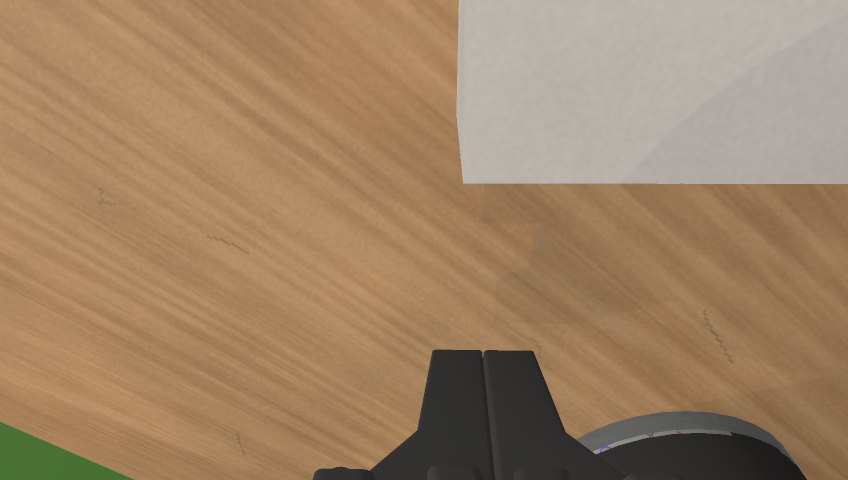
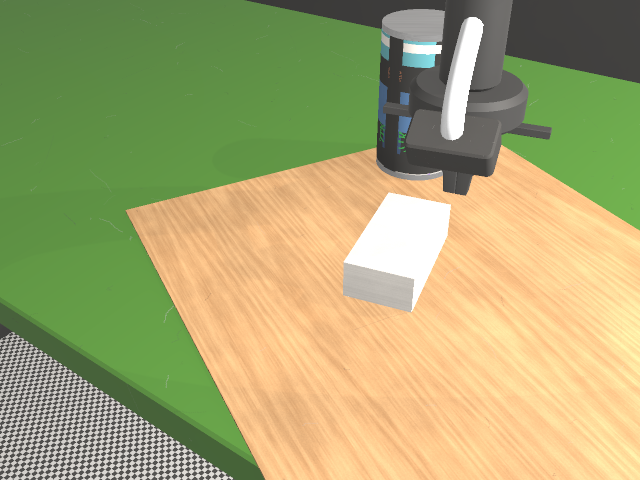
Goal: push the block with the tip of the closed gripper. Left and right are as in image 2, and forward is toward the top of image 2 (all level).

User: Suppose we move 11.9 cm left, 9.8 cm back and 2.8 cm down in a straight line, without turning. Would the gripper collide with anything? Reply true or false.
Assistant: true
